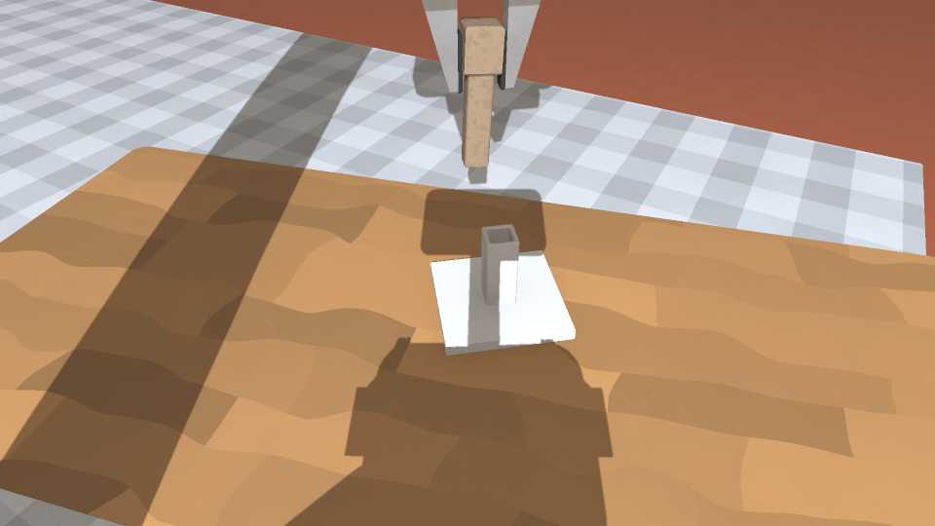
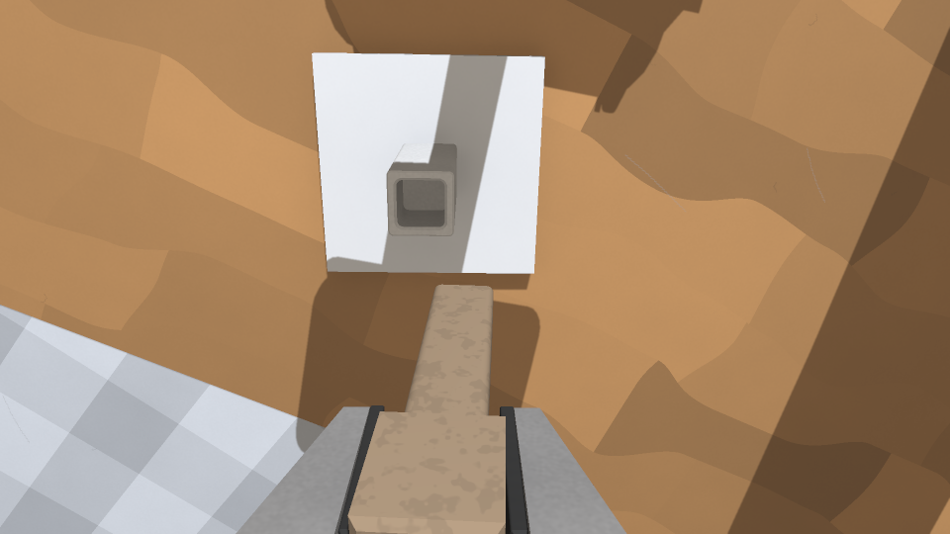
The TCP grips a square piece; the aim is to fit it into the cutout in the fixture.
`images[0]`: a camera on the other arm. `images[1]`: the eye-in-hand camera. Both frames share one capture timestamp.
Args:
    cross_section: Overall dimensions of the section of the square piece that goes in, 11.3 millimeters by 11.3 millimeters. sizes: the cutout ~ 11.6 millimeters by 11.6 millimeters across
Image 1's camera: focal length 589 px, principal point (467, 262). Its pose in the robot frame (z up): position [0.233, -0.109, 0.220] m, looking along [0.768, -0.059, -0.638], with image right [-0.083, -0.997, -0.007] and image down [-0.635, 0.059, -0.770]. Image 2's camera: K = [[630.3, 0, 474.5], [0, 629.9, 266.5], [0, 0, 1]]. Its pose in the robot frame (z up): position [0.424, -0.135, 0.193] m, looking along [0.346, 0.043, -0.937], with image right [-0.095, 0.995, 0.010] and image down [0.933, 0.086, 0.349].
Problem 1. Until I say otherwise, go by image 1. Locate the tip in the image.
(474, 161)
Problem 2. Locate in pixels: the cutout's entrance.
(500, 234)
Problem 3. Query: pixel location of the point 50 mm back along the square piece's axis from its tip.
(480, 53)
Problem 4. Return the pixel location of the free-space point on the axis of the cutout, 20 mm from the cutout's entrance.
(501, 200)
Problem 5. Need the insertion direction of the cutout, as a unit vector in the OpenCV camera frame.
[0.01, 0.77, 0.64]
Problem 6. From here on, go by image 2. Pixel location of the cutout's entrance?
(420, 204)
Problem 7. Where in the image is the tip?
(463, 311)
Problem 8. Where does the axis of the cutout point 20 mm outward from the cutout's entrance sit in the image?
(413, 228)
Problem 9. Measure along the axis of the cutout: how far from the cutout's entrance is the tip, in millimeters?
35.0 mm
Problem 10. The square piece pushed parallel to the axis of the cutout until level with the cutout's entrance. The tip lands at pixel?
(464, 252)
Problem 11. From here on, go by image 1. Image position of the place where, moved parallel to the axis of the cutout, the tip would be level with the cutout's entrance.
(474, 222)
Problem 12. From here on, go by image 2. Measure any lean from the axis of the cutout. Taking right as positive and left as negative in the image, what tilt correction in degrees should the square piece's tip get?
-3°
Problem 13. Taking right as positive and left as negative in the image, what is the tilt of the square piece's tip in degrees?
3°
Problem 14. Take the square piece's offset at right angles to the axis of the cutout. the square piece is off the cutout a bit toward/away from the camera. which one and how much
away, 10.6 mm
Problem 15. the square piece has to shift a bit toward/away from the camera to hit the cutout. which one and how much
toward, 10.6 mm
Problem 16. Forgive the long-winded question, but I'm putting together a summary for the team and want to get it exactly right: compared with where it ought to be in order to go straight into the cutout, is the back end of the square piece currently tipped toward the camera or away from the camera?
Away
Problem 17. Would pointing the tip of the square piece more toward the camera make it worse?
Yes
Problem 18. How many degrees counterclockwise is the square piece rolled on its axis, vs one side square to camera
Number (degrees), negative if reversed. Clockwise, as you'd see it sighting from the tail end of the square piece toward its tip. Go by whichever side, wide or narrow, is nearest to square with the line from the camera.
7
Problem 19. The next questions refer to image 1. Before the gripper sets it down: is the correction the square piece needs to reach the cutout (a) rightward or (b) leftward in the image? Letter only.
a
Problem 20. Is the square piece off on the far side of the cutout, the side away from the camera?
Yes
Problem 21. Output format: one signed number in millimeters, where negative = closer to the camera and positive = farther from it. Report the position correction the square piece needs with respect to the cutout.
-9.7
